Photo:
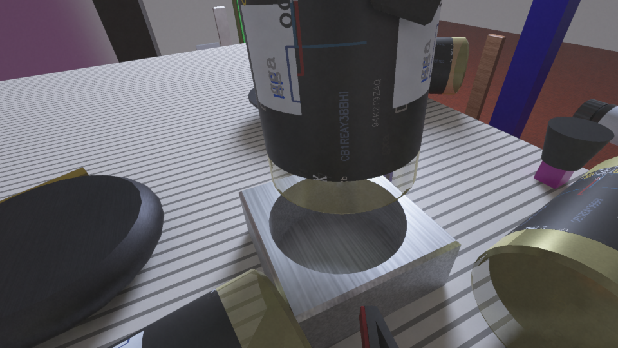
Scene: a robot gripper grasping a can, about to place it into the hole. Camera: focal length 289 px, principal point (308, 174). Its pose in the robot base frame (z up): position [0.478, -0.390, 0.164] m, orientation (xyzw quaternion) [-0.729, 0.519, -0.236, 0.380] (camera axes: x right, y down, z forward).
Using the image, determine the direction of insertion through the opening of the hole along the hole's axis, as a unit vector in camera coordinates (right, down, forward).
[0.05, 0.80, 0.60]

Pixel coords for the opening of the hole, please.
(336, 214)

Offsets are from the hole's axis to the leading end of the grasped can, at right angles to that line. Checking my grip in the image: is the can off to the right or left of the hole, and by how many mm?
Right, 2 mm

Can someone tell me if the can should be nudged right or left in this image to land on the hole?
It should be nudged left.

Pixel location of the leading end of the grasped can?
(341, 170)

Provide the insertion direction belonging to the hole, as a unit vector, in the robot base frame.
[0.00, 0.00, -1.00]

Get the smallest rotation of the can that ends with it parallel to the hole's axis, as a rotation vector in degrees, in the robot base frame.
[3, -2, 0]

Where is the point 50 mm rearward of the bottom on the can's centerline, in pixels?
(338, 45)

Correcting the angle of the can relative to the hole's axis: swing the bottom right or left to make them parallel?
Left

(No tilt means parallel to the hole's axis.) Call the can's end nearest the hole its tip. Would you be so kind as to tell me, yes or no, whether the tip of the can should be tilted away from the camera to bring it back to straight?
Yes

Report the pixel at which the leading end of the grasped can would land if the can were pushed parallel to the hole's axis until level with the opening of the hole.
(340, 219)

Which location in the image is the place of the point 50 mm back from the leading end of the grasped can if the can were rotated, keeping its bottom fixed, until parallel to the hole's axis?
(344, 47)

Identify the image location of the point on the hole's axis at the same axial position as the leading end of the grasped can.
(337, 165)

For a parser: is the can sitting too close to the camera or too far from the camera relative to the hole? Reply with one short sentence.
It is too close to the camera.

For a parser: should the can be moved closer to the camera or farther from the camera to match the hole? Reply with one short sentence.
It should be moved farther from the camera.
